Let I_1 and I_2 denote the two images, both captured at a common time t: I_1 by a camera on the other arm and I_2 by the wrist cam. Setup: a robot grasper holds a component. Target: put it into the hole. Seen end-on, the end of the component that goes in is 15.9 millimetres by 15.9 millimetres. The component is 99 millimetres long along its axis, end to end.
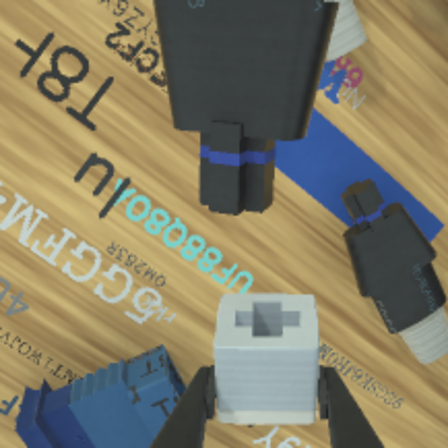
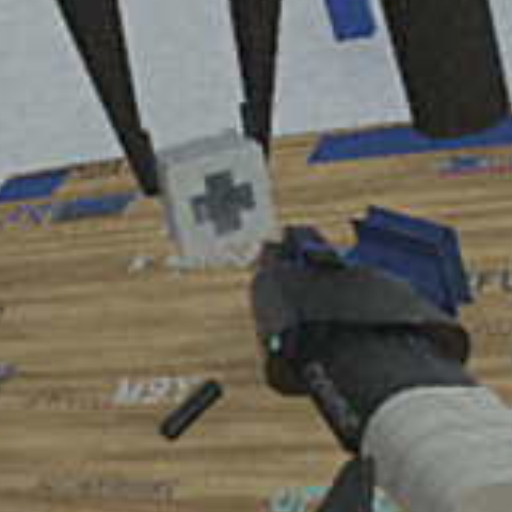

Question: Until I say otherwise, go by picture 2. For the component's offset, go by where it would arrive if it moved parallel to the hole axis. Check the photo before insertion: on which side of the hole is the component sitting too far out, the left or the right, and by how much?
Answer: The right, 8 mm

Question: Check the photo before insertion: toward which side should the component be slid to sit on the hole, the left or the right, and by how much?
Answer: The left, 8 mm

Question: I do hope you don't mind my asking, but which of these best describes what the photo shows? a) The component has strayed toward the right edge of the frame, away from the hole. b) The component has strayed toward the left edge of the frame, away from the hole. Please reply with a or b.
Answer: a

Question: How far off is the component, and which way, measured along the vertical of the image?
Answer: 7 mm toward the bottom

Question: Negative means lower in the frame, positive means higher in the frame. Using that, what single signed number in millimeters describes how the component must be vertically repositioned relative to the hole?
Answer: +7 mm

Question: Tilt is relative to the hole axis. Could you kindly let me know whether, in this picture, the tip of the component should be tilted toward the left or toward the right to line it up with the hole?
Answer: The tip should be tilted toward the left.

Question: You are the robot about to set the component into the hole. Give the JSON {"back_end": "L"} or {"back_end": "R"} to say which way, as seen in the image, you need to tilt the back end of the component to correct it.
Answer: {"back_end": "R"}

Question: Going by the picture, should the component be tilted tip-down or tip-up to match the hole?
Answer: tip-down

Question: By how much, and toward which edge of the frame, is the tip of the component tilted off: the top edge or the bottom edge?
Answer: 6.3° toward the top edge

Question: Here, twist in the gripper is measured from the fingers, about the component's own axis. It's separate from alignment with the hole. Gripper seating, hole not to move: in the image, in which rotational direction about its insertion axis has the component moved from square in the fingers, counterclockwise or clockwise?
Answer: Clockwise

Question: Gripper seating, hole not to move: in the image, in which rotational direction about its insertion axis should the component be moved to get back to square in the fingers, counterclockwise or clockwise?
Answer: Counterclockwise

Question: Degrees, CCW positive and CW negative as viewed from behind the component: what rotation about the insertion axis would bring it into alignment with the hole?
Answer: 18.6°

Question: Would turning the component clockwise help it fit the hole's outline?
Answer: No.

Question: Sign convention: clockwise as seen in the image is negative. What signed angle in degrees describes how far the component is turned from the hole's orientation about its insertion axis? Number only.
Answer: -18.6
